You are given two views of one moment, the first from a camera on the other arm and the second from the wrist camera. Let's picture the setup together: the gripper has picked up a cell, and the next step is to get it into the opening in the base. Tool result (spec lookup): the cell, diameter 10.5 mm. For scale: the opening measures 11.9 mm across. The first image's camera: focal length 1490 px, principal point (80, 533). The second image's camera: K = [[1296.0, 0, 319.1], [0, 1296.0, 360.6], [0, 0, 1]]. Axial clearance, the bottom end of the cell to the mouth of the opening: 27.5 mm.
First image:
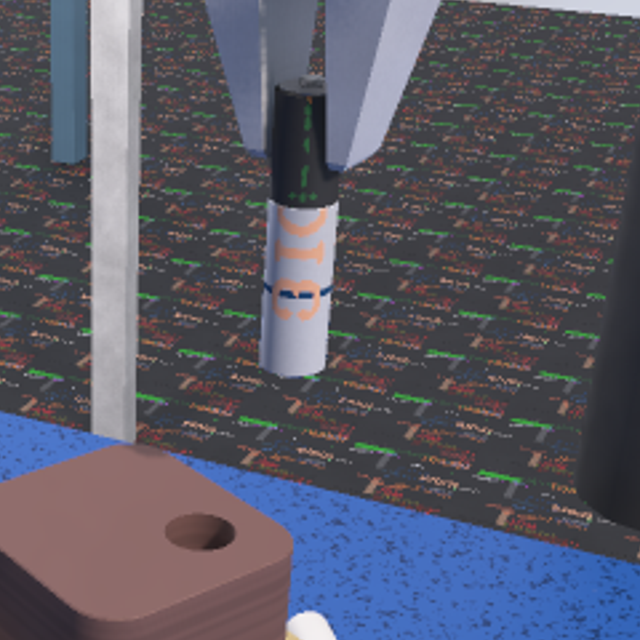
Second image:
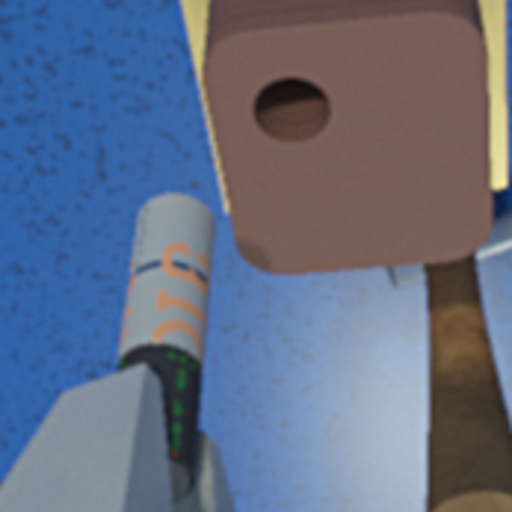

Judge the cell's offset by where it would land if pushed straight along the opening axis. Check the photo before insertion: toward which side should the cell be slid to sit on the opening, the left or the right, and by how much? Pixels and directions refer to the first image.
The left, 13.3 mm

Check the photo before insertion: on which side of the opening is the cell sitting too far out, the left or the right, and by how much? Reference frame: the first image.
The right, 13.3 mm

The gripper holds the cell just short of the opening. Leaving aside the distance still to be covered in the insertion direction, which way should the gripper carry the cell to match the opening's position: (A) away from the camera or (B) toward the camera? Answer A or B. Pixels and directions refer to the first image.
B

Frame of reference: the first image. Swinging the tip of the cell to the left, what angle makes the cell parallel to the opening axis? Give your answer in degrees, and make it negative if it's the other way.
0
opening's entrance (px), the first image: (200, 531)
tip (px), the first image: (292, 365)
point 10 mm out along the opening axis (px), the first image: (202, 479)
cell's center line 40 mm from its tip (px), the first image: (309, 113)
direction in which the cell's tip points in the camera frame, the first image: [0.01, 0.86, 0.50]
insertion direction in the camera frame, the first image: [0.01, 0.85, 0.52]
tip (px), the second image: (177, 222)
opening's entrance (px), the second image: (291, 110)
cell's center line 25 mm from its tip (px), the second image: (161, 357)
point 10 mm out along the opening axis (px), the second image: (291, 150)
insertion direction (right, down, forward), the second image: [-0.01, -0.72, 0.69]
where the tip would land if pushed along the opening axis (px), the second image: (189, 103)
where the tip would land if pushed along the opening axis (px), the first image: (281, 512)
